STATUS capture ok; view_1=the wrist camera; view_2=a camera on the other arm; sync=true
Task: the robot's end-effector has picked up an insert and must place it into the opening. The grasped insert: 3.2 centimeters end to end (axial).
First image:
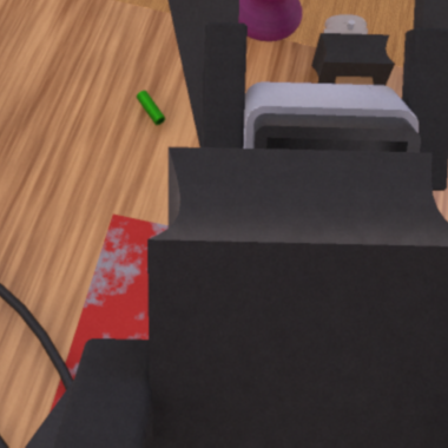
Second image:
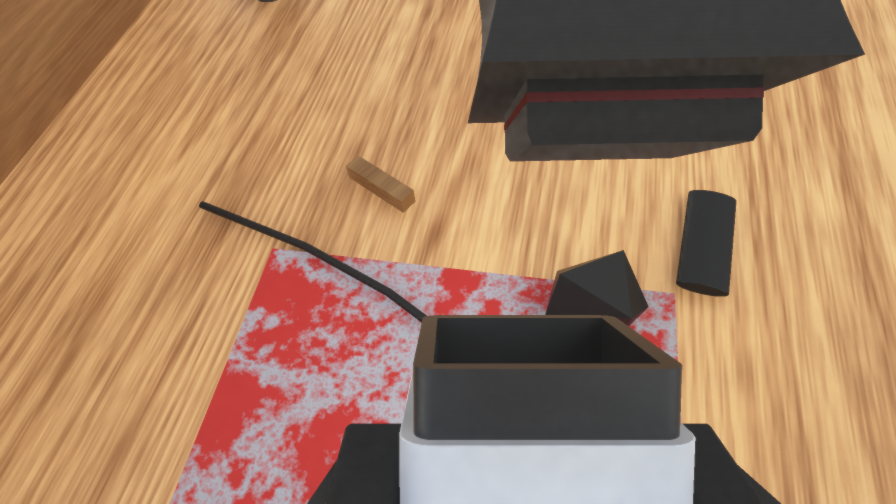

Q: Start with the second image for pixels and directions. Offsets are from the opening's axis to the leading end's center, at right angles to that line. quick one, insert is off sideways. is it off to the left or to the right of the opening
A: to the right
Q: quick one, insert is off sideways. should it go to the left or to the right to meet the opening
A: to the left
